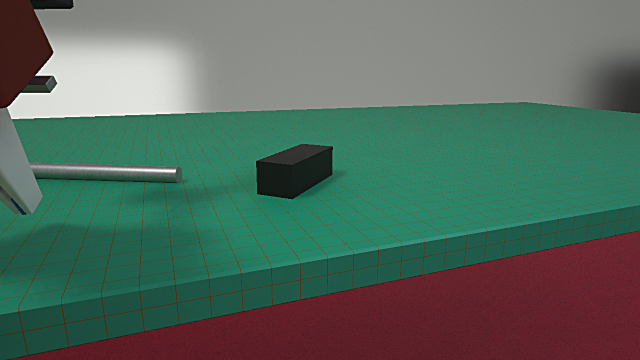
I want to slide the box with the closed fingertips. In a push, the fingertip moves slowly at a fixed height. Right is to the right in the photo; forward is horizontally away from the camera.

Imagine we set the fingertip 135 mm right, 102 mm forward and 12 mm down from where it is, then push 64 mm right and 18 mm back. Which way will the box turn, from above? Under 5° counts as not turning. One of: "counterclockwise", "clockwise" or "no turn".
counterclockwise
